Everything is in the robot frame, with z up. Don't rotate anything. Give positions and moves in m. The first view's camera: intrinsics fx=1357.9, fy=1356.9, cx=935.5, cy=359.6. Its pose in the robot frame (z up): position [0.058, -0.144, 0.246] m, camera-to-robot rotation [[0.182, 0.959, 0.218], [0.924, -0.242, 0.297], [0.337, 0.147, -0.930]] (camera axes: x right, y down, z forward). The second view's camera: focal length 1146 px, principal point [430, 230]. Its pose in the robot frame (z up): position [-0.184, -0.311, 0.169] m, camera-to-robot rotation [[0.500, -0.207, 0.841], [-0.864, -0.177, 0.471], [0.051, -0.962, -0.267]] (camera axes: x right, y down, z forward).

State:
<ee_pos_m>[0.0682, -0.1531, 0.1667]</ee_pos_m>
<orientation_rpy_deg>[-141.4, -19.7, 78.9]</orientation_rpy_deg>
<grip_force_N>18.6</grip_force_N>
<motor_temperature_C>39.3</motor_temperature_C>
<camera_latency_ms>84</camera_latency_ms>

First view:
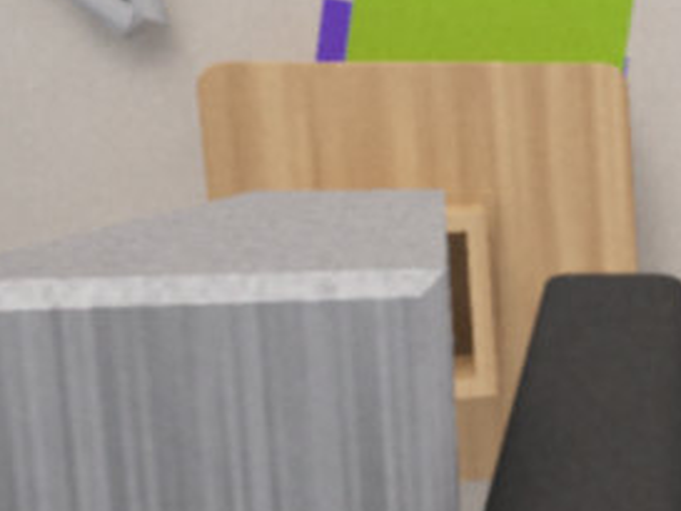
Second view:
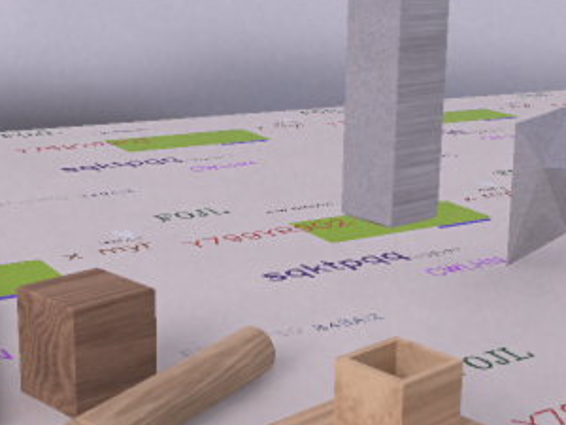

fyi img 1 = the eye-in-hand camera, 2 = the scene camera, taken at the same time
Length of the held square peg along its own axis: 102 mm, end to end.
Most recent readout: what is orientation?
[-141.4, -19.7, 78.9]
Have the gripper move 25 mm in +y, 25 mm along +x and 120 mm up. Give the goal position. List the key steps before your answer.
Now at [0.0682, -0.1531, 0.1667]
Move by [0.0250, 0.0250, 0.1200]
x: 0.0682 + 0.0250 = 0.0932
y: -0.1531 + 0.0250 = -0.1281
z: 0.1667 + 0.1200 = 0.2867
Final answer: [0.0932, -0.1281, 0.2867]
